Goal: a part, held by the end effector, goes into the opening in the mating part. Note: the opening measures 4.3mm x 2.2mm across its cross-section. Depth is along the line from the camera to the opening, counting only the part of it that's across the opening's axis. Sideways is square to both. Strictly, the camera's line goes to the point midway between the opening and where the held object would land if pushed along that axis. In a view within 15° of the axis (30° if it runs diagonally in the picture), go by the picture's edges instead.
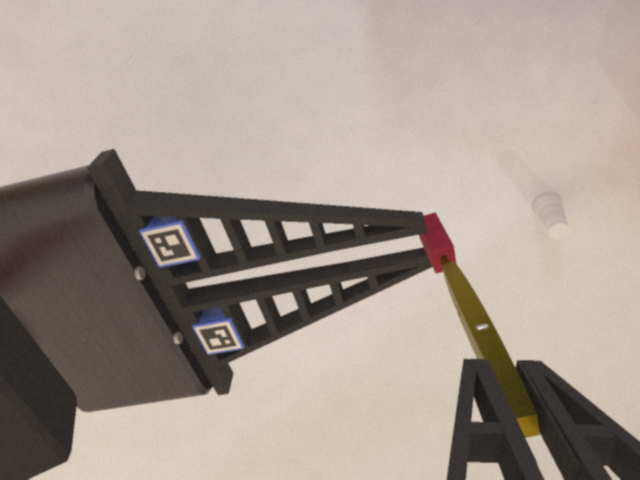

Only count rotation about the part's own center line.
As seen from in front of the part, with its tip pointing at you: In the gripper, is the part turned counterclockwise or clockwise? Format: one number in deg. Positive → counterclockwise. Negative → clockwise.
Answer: -17
